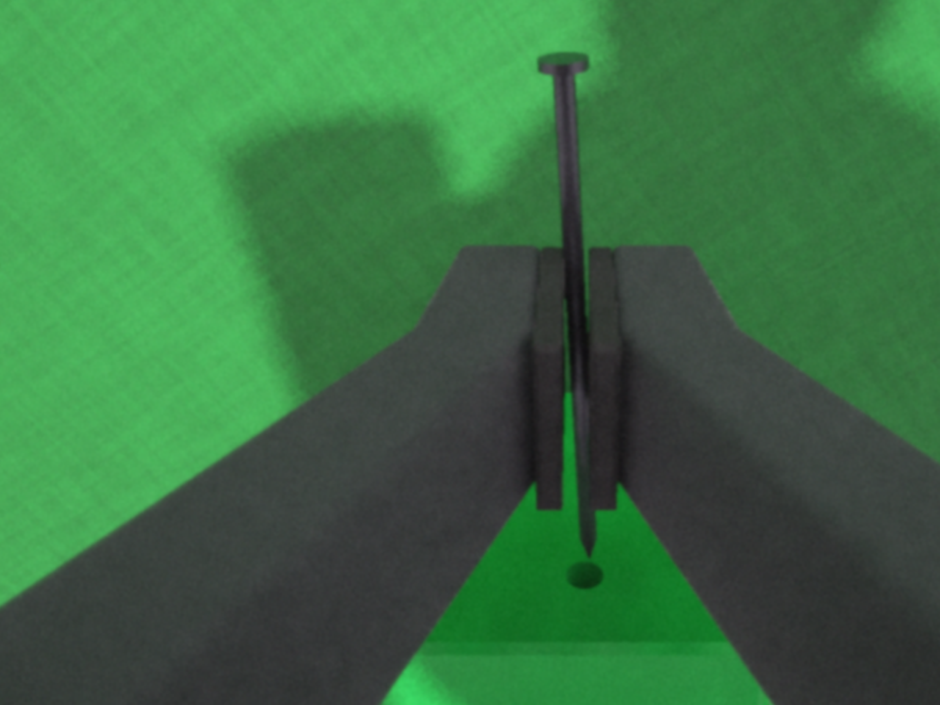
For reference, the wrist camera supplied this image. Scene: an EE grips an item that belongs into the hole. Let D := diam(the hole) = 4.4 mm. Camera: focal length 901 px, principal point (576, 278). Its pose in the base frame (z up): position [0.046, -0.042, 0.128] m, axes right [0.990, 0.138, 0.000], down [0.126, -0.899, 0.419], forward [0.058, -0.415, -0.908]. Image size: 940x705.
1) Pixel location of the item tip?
(589, 557)
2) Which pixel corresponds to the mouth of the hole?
(584, 575)
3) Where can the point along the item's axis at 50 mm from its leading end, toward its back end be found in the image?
(567, 149)
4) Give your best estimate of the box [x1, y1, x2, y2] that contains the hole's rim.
[565, 561, 603, 589]
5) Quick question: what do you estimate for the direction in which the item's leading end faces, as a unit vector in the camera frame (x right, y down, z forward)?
[0.05, 0.89, 0.46]
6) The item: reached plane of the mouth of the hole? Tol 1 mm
Yes
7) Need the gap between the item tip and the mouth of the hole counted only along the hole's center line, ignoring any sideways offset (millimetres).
0.2 mm
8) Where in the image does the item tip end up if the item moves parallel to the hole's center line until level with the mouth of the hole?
(589, 558)
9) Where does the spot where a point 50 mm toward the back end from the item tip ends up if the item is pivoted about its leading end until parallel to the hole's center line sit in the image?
(592, 142)
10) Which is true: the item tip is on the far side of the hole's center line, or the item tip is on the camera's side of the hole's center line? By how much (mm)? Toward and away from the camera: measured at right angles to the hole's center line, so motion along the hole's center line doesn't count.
Far side, 2.6 mm
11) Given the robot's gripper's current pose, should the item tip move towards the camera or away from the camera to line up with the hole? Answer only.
Towards
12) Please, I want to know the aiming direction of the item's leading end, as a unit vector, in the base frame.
[0.18, -0.98, -0.04]
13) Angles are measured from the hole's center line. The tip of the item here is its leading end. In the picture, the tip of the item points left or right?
right
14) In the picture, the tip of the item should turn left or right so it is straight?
left
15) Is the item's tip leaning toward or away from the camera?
It's leaning away from the camera.
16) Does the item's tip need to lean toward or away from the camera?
It needs to lean toward the camera.
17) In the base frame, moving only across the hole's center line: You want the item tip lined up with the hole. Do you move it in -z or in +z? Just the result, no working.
+z
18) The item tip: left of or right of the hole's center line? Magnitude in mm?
Right, 0.6 mm
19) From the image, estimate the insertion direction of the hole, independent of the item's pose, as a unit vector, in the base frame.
[0.14, -0.99, 0.00]
